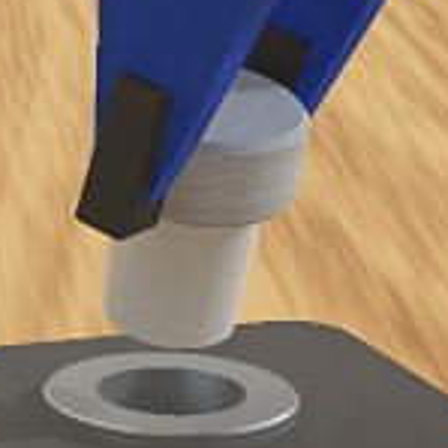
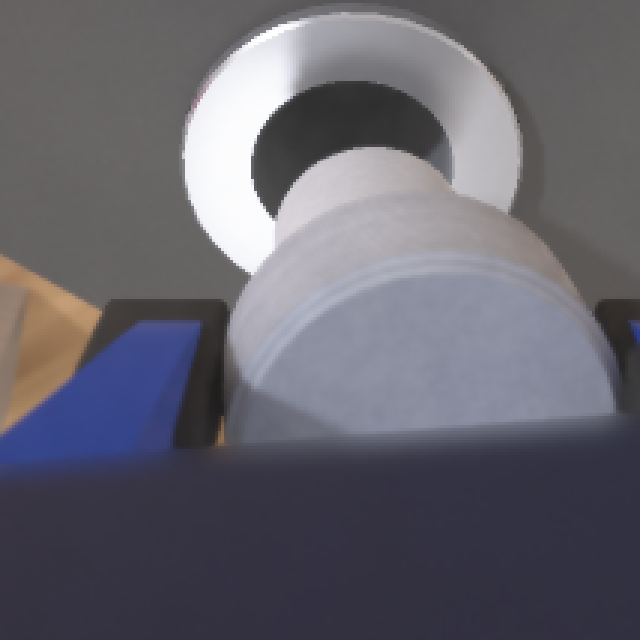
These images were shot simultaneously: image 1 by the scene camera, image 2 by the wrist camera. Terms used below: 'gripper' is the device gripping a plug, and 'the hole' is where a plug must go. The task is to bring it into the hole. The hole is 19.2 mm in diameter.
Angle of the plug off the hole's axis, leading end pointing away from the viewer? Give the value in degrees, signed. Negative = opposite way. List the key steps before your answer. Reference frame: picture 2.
If it were straight, the plug would be seen about 37° from end-on
It's seen about 27° from end-on
Its back end leans 37 - 27 = 10° toward the viewer, so its leading end points away from the viewer
=> 10
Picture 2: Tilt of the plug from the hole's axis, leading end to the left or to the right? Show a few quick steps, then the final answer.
Leading end at (369, 236)
20 mm back along its center line: (407, 365)
If it were straight, that would be at (374, 410)
The difference has a component of 33.8 px to the right
At about 14.27 px/mm, that's 33.8 / 14.27 = 2.4 mm
Its back end leans asin(2.4 / 20) = 7° that way, so its leading end points to the left
=> Left
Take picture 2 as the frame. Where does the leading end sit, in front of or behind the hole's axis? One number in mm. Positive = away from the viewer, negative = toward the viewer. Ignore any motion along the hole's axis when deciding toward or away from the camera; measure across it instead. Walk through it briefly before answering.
Picture 2: leading end at (369, 236), hole at (352, 169)
Picture 1: leading end at (168, 315), hole at (170, 390)
Let g be the gap along the axis, d the offset away from picture 2's camera, and s the offset to the right in picture 2
s ≈ 1.4 mm
In picture 2 it looks 5.7 mm out along the axis: 0.55 g + 0.83 d - 0.01 s = 5.7
In picture 1 it looks 9.3 mm out along the axis: 0.95 g + 0.14 d - 0.28 s = 9.3
Solving: g = 10.2 mm, d = 0.1 mm
=> 0.1
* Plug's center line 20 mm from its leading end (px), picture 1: (193, 169)
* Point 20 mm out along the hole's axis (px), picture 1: (179, 236)
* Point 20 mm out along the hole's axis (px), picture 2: (353, 311)
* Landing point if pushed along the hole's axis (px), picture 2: (367, 170)
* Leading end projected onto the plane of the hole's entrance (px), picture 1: (164, 393)
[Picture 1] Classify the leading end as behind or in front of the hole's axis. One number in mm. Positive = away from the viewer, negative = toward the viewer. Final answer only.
-1.2
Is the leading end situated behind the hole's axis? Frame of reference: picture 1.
No
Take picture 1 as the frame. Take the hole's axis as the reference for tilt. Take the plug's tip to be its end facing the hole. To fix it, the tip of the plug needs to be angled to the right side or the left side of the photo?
It needs to be angled to the right side.
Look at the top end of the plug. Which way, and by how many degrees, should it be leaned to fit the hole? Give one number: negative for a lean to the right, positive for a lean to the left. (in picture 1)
+6°
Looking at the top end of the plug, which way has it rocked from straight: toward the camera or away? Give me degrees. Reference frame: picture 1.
Toward the camera, 11°
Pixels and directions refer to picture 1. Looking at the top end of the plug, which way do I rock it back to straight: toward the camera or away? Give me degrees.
Away from the camera, 11°
